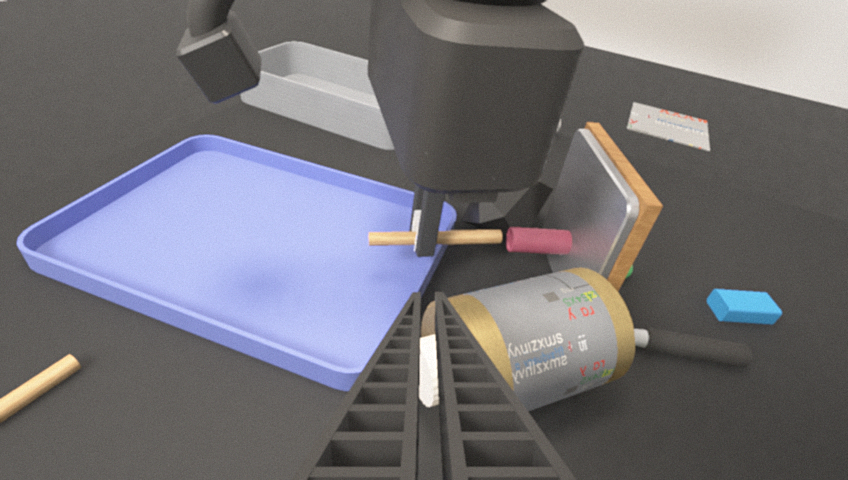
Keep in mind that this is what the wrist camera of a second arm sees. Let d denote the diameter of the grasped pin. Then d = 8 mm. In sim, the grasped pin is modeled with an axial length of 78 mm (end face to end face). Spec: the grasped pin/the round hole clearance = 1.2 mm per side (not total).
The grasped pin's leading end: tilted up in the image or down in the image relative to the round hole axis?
up
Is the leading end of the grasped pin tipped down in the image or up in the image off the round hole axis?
up
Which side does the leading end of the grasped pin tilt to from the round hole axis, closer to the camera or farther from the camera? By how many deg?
farther, 5°
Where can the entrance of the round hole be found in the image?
x=509, y=239
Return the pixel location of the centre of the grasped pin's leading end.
x=499, y=236
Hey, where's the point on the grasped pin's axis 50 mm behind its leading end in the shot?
x=417, y=238
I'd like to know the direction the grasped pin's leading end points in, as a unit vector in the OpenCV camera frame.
[0.98, -0.02, 0.18]
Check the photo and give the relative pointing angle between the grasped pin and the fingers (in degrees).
91°
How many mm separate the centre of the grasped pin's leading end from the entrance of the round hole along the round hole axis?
6.4 mm
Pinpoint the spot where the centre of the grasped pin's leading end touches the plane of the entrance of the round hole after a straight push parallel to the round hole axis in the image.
x=510, y=237
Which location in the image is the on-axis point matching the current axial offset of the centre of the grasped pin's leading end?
x=499, y=238
